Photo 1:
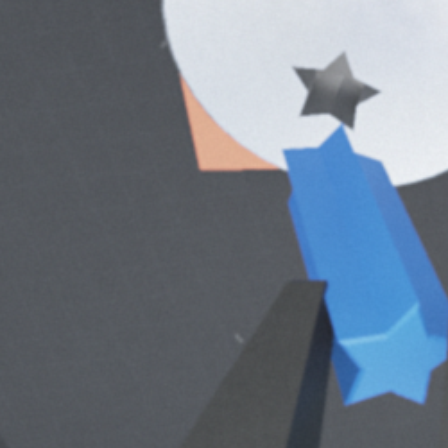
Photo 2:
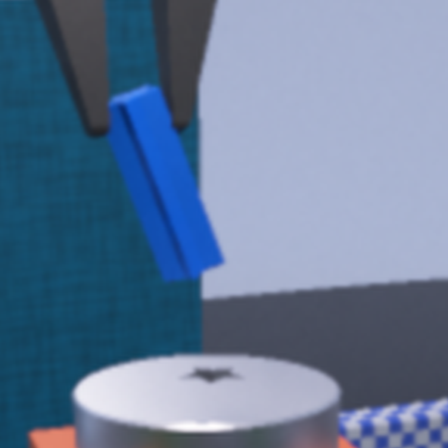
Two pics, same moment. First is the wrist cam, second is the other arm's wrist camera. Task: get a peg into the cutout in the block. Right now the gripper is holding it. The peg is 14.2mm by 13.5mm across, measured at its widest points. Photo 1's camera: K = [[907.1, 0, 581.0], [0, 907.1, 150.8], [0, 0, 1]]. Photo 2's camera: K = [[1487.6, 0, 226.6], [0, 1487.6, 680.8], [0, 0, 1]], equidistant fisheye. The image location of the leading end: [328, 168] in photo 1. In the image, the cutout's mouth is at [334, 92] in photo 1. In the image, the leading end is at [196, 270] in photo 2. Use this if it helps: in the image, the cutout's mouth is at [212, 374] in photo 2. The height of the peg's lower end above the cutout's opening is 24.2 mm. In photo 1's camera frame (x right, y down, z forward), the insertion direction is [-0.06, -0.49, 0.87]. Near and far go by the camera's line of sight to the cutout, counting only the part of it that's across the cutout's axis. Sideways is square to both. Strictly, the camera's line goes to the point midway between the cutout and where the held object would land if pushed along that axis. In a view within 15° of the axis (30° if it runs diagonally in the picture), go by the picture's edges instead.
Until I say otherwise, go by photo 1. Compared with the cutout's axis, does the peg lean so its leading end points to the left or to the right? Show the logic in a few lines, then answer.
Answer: Leading end at [328, 168]
30 mm back along its center line: [375, 293]
If it were straight, that would be at [281, 304]
The difference has a component of 84.6 px to the right
At about 8.99 px/mm, that's 84.6 / 8.99 = 9.4 mm
Its back end leans asin(9.4 / 30) = 18° that way, so its leading end points to the left
Answer: left
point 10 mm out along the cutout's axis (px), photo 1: [323, 120]
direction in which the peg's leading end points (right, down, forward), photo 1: [-0.40, -0.47, 0.79]
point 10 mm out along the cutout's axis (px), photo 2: [211, 331]
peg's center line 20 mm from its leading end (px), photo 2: [164, 188]
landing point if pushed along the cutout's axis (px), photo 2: [197, 375]
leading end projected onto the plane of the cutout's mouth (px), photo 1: [355, 92]
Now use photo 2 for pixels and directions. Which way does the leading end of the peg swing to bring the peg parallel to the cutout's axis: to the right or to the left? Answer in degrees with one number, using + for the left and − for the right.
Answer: 19
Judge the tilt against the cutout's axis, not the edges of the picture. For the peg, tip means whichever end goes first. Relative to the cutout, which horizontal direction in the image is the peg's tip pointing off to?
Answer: Right
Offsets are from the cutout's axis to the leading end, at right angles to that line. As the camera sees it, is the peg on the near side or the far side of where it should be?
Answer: the near side
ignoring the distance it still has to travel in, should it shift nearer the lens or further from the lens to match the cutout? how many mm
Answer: further from the lens, 0.7 mm
